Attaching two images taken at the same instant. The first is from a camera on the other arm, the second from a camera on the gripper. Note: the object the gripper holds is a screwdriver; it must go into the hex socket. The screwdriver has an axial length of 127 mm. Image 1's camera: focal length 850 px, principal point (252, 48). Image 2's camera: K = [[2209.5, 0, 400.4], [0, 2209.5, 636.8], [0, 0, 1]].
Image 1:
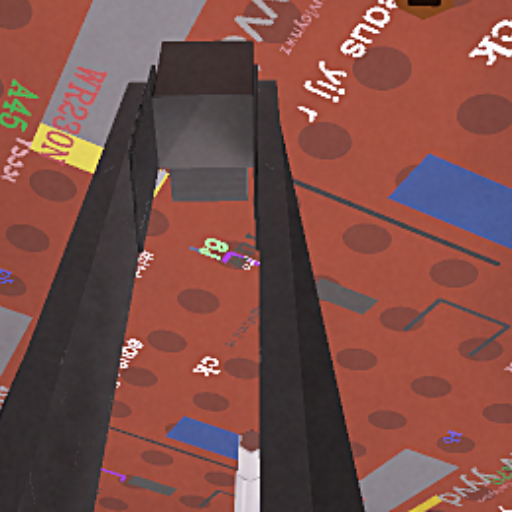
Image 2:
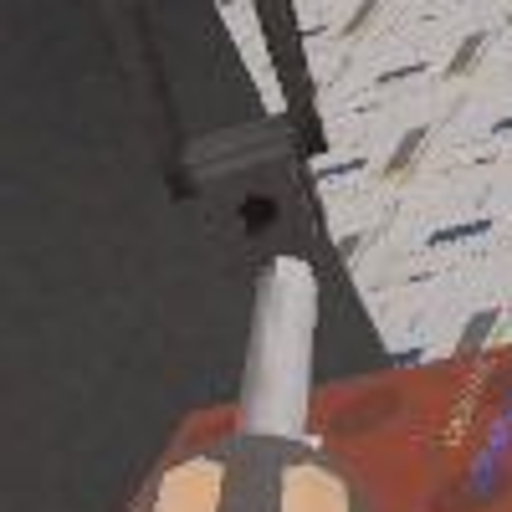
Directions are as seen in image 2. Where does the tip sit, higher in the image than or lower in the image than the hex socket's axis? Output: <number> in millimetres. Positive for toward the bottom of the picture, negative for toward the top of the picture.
-9
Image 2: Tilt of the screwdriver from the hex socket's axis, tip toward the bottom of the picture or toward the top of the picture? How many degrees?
1° up
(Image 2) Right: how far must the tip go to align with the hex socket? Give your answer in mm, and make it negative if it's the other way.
-3
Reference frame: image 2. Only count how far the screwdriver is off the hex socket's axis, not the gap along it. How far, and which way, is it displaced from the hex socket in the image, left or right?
3 mm right
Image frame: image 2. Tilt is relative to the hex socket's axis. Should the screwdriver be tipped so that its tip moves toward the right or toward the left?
Its tip should move toward the left.
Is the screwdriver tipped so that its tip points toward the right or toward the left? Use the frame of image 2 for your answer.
Its tip points toward the right.
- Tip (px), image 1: (251, 440)
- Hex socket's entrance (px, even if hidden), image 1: (211, 175)
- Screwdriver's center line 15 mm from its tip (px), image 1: (249, 480)
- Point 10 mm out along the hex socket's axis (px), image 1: (214, 215)
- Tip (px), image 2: (288, 281)
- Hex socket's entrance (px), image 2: (258, 216)
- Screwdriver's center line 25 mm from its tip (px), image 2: (279, 350)
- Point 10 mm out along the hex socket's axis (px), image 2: (258, 233)
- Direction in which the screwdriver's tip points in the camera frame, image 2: [-0.01, -0.43, 0.90]
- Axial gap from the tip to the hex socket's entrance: 70 mm
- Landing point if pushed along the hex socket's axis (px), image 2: (281, 152)
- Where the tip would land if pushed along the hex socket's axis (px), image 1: (243, 202)
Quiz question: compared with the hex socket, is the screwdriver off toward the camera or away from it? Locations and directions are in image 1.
Toward it
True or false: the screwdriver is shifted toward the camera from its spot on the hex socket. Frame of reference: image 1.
True
